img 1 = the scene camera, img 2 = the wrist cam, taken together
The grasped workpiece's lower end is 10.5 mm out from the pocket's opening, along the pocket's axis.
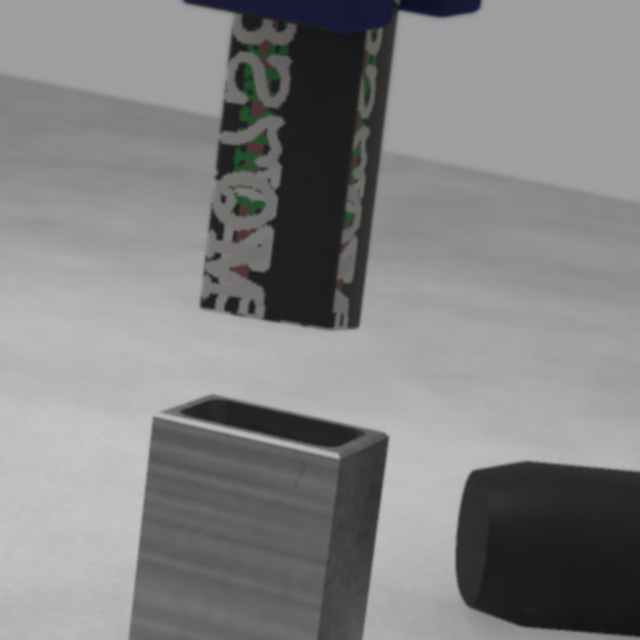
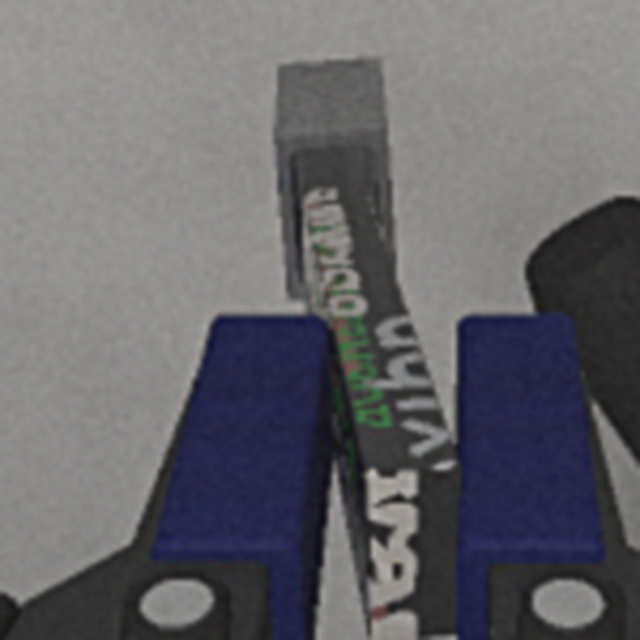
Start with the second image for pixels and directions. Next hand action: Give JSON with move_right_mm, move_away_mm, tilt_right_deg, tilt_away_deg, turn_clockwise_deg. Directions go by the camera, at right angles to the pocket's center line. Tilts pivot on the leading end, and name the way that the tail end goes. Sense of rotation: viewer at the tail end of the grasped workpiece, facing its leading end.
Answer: {"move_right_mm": 0.2, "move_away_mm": 0.6, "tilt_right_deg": -5, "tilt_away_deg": 3, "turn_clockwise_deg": -3}
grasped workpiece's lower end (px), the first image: (278, 319)
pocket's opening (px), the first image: (272, 422)
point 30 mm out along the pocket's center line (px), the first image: (308, 124)
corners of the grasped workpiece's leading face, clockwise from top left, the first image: (196, 309), (230, 308), (361, 329), (330, 331)
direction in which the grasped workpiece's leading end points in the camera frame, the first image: [-0.12, 0.99, 0.10]
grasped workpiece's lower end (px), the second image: (336, 254)
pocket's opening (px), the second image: (337, 217)
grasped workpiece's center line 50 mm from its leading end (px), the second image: (400, 502)
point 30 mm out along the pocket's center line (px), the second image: (339, 348)
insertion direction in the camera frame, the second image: [-0.08, -0.34, 0.94]
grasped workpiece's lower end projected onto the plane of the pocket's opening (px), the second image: (335, 213)
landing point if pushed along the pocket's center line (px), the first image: (266, 421)
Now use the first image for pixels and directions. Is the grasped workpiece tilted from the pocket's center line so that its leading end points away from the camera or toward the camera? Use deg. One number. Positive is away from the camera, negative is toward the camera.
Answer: -6
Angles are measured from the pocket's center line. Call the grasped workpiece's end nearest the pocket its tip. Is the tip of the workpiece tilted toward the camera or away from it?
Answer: toward
